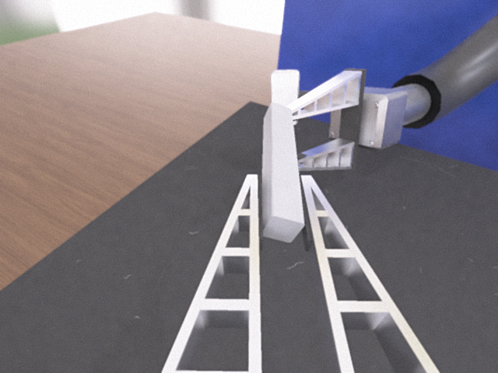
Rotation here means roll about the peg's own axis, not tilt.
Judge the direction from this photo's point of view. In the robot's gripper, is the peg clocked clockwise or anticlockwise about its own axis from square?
clockwise
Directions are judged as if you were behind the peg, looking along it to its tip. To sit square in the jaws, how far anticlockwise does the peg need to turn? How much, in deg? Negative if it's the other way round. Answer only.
19
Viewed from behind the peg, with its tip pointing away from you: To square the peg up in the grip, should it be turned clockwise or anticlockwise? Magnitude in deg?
anticlockwise, 19°
